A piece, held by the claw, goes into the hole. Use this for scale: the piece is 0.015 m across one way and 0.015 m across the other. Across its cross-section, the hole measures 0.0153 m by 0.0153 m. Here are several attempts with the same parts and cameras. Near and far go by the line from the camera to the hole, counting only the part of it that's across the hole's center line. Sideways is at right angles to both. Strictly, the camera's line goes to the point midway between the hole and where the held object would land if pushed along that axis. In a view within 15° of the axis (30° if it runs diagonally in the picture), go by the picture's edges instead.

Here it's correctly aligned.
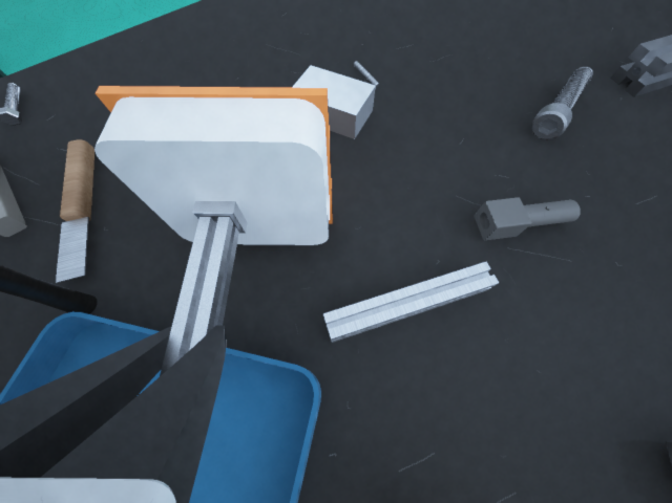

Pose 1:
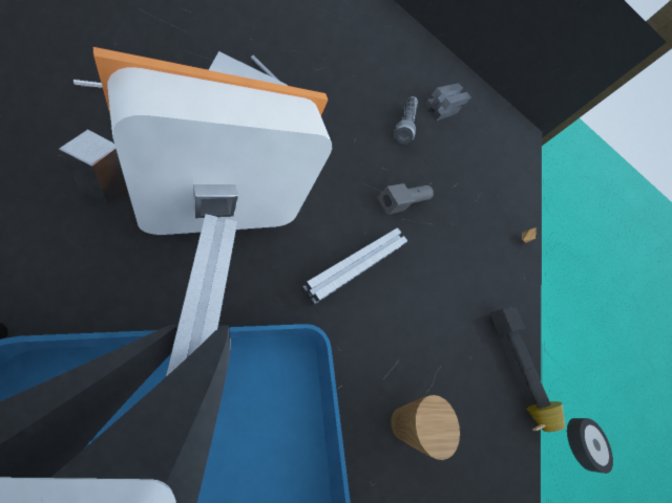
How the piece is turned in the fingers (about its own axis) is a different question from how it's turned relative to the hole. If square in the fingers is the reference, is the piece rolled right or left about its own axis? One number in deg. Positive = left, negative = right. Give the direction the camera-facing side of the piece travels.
-26

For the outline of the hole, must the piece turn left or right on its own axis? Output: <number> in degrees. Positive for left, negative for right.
1
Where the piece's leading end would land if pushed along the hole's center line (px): [216, 209]
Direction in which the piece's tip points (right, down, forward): [0.01, -0.91, 0.41]

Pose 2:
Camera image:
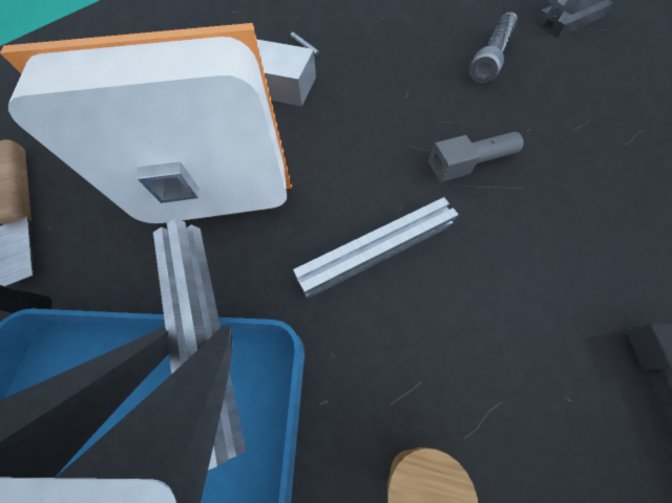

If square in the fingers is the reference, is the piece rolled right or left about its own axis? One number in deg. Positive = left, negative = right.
23

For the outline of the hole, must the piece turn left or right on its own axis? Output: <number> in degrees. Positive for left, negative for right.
-23
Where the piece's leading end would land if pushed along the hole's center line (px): [179, 203]
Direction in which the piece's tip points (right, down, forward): [-0.35, -0.86, 0.38]

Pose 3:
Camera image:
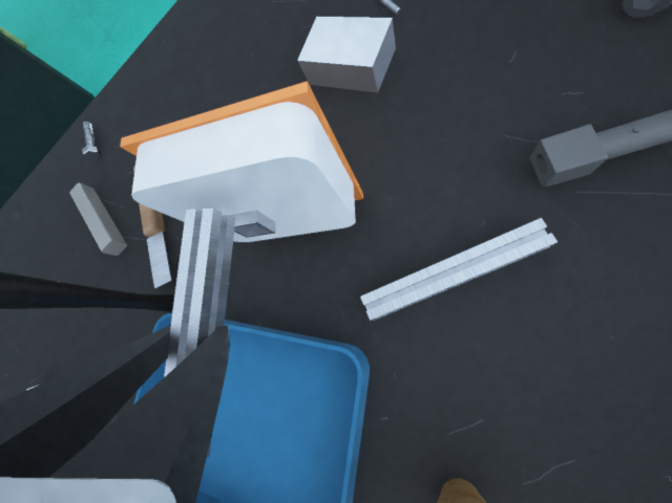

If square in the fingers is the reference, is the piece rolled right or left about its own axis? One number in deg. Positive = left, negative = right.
18

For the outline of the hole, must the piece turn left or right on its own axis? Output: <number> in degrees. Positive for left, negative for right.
-1
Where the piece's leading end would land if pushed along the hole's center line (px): [212, 210]
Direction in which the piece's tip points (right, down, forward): [0.06, -0.99, 0.12]

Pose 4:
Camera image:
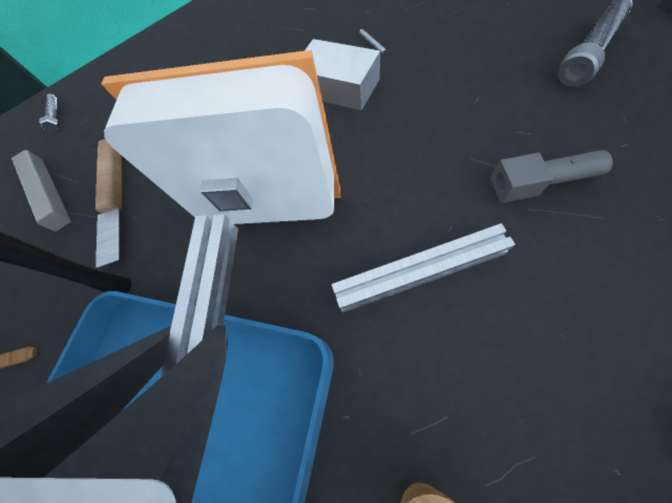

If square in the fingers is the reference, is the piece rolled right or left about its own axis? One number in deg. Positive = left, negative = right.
7

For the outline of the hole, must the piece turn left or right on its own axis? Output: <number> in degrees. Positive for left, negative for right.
0
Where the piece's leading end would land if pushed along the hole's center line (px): [222, 196]
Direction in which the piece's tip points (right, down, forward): [0.00, -0.93, 0.37]

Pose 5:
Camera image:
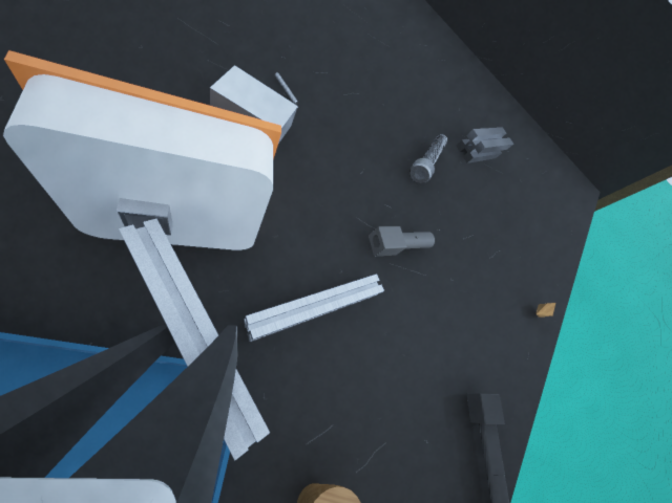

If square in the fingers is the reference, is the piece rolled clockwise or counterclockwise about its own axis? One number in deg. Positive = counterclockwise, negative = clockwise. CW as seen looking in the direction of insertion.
-28

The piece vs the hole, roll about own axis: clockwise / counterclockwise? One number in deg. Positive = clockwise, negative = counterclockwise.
0
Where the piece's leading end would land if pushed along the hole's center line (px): [144, 217]
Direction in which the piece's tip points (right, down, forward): [-0.53, -0.84, 0.15]

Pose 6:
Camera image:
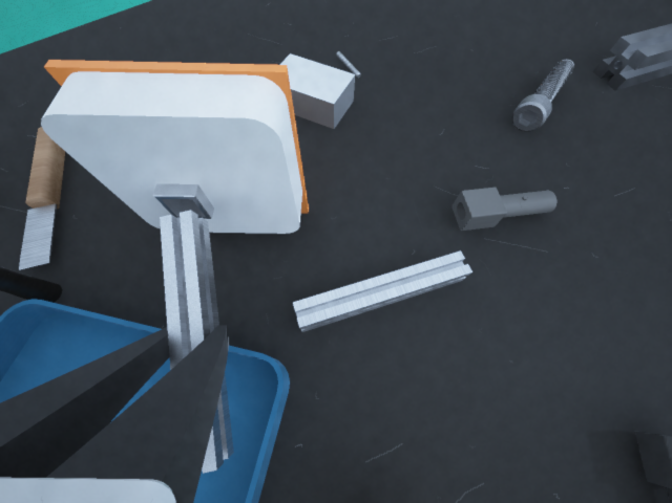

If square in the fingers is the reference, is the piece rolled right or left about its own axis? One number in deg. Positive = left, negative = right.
4

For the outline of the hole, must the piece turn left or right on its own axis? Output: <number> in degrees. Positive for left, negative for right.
-6
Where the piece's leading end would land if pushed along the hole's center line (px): [189, 204]
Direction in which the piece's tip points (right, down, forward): [-0.21, -0.95, 0.23]

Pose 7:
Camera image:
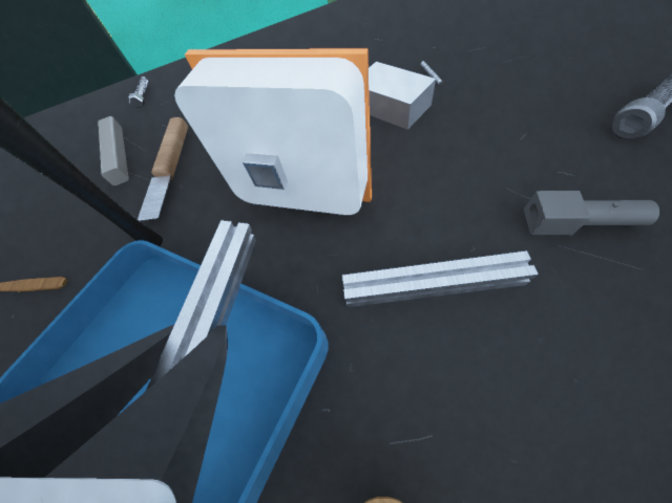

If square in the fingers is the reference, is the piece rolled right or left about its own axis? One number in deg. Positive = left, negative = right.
-1

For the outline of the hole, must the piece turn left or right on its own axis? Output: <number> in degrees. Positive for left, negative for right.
7
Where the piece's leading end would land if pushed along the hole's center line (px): [263, 179]
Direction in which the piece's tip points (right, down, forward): [0.14, -0.86, 0.49]
